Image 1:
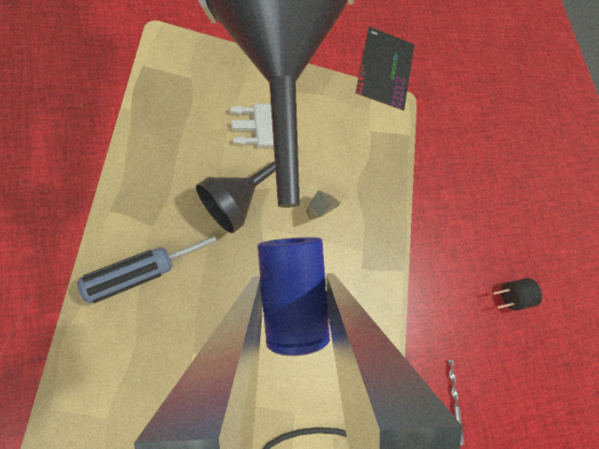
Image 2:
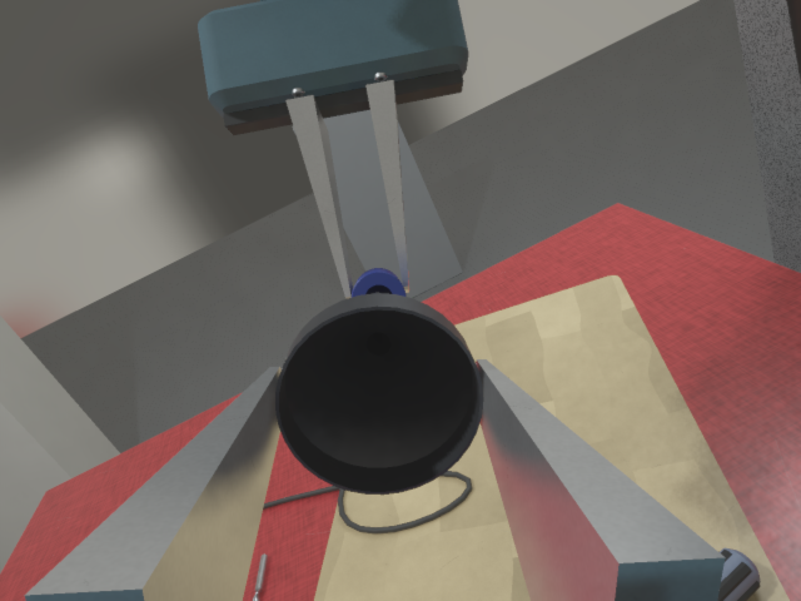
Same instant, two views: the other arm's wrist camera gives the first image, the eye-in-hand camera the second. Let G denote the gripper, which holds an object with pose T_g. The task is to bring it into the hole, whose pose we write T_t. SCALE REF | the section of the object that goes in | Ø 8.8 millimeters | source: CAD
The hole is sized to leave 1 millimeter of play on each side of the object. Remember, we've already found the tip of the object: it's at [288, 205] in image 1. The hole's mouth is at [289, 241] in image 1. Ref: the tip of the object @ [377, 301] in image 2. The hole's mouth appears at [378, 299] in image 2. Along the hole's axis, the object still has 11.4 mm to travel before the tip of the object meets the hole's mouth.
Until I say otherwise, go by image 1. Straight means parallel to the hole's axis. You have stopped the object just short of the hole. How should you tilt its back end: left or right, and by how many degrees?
Left, 2°
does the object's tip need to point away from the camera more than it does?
yes
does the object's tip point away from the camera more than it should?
no
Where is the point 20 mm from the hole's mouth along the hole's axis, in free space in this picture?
[284, 178]
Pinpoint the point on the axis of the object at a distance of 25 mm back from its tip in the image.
[284, 130]
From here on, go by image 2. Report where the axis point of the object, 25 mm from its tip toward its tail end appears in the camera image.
[378, 324]
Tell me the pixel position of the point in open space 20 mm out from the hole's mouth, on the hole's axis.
[379, 304]
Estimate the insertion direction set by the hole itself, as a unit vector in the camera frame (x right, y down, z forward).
[-0.05, -0.10, 0.99]
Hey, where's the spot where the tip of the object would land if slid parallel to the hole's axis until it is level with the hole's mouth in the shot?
[377, 298]
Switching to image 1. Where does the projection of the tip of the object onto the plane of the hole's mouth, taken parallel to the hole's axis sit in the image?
[291, 241]
